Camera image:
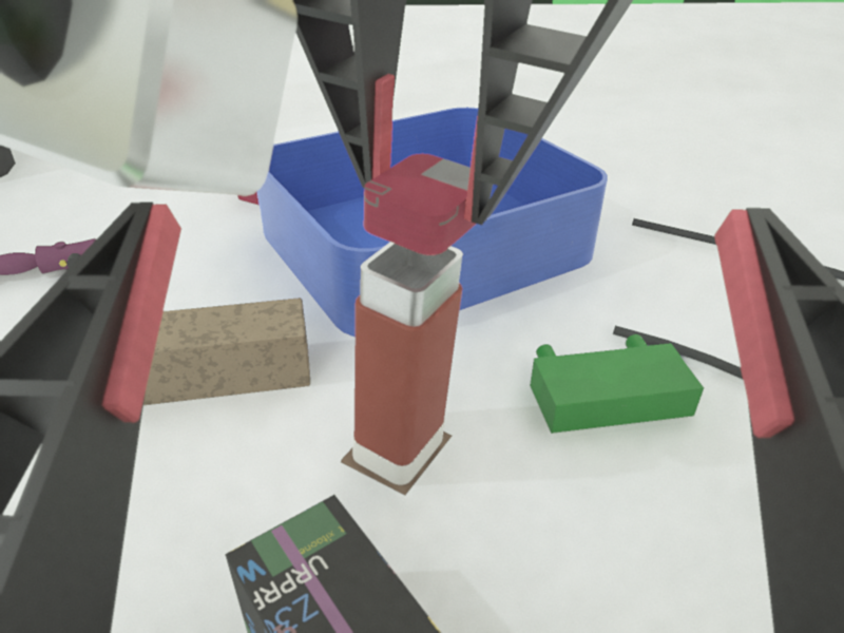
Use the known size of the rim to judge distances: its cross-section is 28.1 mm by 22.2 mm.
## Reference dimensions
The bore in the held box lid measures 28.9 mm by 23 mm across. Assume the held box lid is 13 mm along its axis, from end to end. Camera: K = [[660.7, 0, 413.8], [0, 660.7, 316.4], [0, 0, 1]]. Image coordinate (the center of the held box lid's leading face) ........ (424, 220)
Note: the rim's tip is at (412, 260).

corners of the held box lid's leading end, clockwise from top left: (355, 228), (415, 187), (489, 213), (435, 260)
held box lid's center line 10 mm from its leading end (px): (427, 190)
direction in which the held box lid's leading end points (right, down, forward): [-0.06, 0.78, 0.63]
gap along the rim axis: 12.1 mm
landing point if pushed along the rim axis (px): (421, 254)
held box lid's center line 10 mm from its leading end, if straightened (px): (427, 190)
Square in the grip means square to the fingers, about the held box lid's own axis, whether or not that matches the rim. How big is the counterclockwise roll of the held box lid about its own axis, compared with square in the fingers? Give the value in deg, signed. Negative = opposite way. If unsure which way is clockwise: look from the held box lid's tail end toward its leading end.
-5
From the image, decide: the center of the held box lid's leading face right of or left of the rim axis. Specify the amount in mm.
right, 2.6 mm
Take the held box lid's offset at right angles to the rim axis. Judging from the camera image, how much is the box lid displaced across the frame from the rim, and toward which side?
2.6 mm toward the right
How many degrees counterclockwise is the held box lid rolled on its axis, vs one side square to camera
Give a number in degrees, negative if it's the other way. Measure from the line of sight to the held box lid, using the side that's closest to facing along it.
-29
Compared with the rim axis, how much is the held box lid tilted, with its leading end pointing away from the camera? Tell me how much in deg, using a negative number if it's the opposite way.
0
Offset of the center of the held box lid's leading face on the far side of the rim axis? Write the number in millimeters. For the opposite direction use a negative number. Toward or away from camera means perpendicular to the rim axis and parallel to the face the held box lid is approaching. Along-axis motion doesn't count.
3.5
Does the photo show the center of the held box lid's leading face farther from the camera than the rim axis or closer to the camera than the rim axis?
farther
